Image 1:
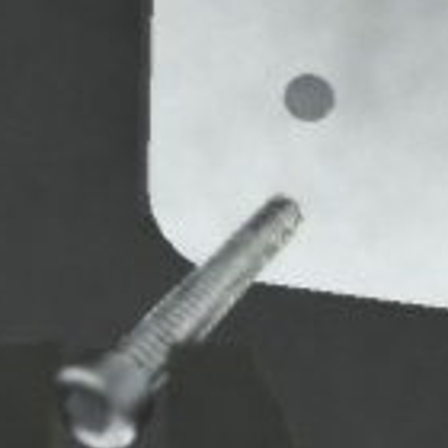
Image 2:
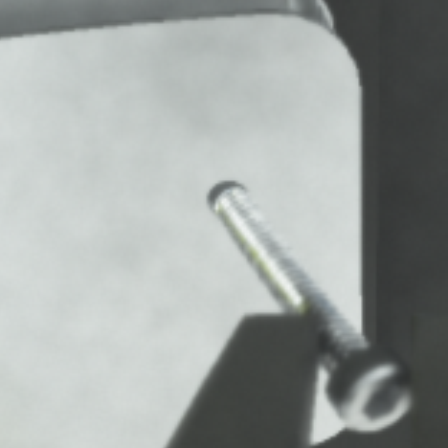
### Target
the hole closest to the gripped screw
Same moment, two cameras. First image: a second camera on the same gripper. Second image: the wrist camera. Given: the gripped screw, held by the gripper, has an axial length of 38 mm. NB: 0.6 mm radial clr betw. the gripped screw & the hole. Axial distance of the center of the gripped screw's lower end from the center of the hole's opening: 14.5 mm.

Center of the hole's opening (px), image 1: [309, 98]
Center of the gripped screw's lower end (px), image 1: [285, 213]
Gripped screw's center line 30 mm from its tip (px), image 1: [140, 362]
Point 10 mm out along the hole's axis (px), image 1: [302, 131]
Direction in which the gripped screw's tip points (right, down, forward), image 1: [0.51, -0.40, 0.76]
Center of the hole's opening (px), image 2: [228, 199]
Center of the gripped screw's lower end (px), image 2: [232, 204]
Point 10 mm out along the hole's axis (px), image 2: [231, 237]
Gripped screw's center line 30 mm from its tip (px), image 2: [342, 351]
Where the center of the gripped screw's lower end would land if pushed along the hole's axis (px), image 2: [228, 150]
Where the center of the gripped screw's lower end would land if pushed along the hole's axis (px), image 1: [297, 155]
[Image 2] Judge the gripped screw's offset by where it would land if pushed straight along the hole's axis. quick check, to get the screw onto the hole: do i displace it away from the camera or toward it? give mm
away from the camera, 7.9 mm
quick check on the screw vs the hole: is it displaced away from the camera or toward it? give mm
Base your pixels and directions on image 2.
toward the camera, 7.9 mm
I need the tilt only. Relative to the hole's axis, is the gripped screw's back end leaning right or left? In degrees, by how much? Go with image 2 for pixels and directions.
Right, 17.7 degrees
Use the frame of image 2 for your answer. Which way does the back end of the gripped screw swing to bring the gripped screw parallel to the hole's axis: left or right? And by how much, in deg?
Left, 17.7 degrees
